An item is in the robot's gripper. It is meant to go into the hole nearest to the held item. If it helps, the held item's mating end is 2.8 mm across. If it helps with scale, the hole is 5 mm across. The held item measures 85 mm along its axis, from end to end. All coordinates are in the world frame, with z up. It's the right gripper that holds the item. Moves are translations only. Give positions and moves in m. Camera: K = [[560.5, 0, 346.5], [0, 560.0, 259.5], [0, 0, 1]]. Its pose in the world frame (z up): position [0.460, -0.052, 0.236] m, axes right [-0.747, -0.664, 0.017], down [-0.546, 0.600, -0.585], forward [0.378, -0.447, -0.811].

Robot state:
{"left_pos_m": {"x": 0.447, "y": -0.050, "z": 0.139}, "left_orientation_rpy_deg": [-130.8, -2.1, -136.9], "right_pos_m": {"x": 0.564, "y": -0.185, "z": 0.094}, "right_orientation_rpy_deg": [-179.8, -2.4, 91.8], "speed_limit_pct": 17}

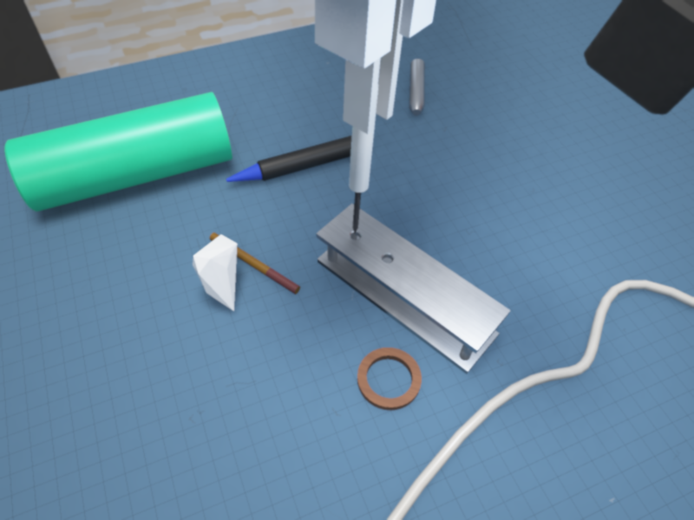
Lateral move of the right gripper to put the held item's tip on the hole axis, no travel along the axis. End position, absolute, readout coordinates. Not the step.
{"x": 0.564, "y": -0.185, "z": 0.094}
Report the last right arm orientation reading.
[-179.8, -2.4, 91.8]
